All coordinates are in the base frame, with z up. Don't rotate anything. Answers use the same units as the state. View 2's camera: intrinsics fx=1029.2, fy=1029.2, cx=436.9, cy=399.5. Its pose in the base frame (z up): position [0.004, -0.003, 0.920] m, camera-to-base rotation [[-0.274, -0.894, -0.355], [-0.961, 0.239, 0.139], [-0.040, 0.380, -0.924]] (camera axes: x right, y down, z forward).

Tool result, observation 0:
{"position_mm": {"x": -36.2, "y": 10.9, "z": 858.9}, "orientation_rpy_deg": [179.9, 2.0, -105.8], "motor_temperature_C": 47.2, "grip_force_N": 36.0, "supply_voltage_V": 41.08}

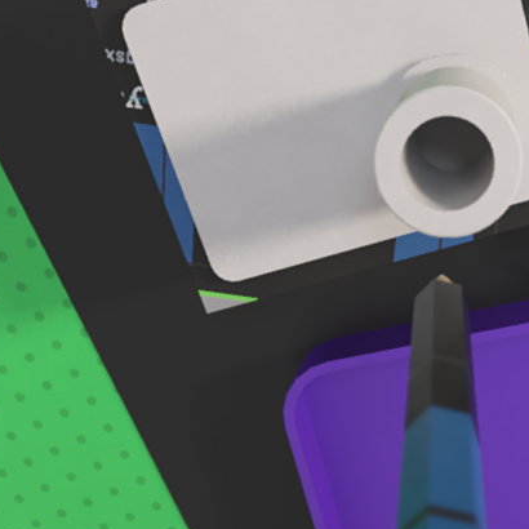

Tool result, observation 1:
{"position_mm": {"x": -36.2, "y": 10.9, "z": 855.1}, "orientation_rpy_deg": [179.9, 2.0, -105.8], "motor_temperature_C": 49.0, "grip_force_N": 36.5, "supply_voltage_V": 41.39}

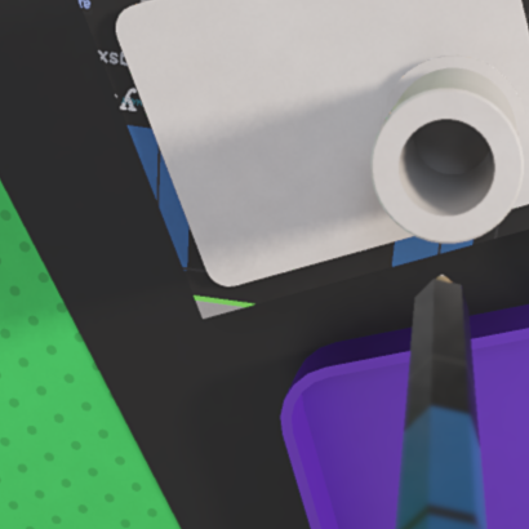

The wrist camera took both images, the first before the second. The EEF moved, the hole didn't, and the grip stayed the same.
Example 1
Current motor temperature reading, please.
49.0 C

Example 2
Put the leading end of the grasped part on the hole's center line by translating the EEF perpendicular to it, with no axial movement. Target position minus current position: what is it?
{"x": 15.5, "y": -5.1, "z": 0.0}
